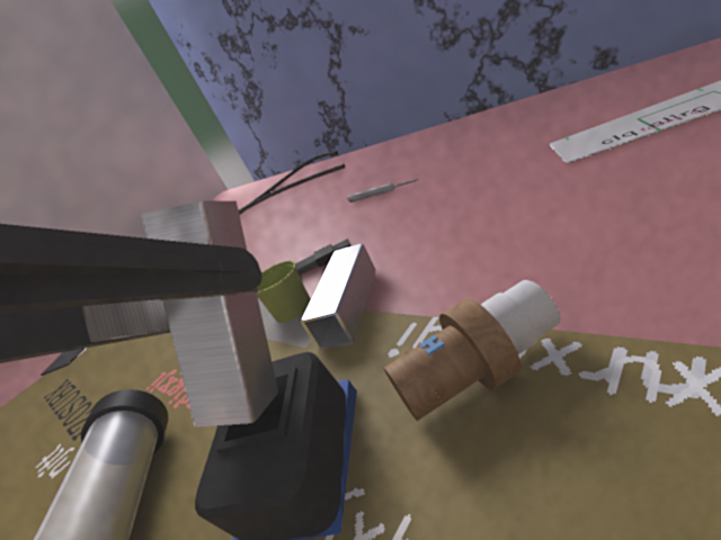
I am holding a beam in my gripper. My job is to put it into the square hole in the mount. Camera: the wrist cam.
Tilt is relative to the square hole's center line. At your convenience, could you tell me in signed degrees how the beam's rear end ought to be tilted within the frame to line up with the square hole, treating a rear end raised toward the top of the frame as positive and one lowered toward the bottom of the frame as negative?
-29°
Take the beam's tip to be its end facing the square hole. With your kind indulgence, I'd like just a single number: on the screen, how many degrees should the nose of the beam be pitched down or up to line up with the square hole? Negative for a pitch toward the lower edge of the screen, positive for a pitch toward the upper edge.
+29°
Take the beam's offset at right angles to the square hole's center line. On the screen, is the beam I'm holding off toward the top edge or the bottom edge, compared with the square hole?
bottom
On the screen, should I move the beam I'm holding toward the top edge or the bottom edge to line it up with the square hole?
top
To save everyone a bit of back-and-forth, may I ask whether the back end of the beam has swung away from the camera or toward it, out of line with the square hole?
Away
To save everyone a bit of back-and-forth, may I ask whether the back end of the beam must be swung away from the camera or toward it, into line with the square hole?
Toward
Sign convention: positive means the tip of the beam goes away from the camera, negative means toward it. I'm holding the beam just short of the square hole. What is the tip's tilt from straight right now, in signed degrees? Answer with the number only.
-12
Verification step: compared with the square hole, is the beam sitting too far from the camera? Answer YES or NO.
NO
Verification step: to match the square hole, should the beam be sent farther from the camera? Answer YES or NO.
YES
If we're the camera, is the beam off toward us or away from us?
toward us
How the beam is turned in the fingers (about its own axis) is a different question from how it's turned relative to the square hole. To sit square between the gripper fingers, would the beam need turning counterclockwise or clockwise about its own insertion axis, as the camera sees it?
Clockwise
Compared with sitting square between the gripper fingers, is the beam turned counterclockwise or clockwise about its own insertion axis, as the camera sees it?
Counterclockwise
